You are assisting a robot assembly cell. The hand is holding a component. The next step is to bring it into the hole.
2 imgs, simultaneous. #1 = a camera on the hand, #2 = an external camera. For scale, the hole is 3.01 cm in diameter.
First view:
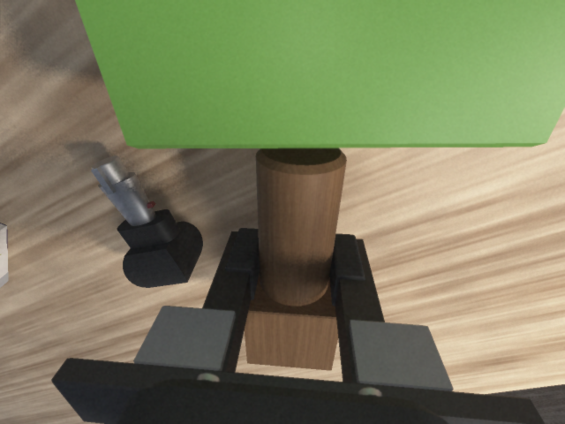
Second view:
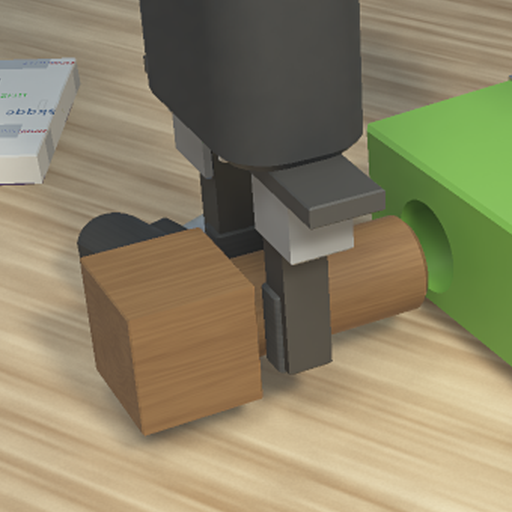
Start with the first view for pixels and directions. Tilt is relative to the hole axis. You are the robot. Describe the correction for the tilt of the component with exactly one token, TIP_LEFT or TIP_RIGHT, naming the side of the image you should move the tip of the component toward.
TIP_LEFT
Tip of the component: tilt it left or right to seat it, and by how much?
Left by 3°
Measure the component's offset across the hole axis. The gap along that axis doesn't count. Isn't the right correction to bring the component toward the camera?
No
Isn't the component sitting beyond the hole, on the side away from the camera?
No
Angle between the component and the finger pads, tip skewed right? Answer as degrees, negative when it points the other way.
0
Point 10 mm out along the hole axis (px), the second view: (399, 256)
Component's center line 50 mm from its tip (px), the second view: (256, 304)
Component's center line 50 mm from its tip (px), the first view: (294, 264)
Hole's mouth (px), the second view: (426, 246)
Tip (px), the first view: (301, 149)
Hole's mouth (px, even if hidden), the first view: (283, 116)
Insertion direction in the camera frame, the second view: [0.83, -0.34, 0.44]
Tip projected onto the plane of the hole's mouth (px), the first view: (301, 117)
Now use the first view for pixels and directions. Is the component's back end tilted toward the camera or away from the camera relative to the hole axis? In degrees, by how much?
Toward, 2°
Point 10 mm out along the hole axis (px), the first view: (284, 147)
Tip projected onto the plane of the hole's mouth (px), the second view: (436, 250)
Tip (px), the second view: (407, 260)
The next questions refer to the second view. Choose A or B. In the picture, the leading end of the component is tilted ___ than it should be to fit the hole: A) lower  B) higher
A
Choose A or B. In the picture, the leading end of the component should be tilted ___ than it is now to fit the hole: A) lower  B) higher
B
